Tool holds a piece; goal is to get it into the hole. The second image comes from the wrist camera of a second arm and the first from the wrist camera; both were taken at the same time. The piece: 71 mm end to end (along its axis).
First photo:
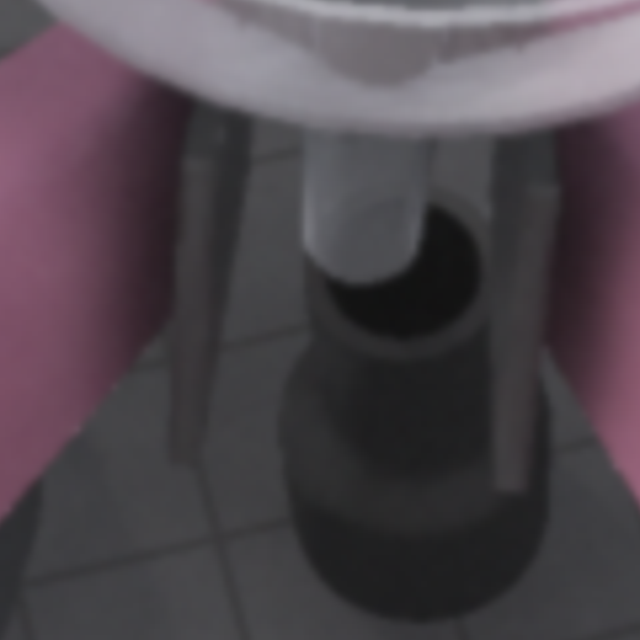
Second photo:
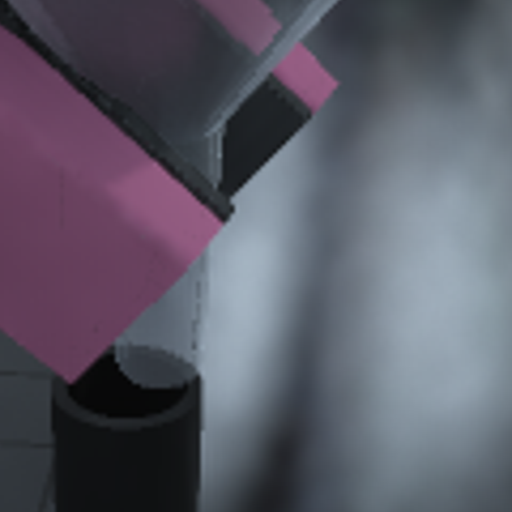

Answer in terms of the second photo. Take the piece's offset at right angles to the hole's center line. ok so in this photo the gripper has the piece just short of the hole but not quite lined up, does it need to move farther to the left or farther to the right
farther to the left
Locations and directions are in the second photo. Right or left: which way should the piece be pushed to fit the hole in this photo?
It should be pushed to the left.
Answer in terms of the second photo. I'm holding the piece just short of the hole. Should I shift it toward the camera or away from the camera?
I should shift it toward the camera.
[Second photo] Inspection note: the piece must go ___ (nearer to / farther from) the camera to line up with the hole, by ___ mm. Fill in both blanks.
Nearer to, 2.0 mm
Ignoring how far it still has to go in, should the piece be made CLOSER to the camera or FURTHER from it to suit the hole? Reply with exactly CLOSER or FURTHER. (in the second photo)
CLOSER
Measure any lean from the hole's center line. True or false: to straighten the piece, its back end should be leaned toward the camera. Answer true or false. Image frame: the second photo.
false
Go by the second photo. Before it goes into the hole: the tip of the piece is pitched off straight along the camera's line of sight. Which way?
Away from the lens
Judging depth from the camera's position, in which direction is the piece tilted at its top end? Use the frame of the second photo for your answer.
Toward the camera's position
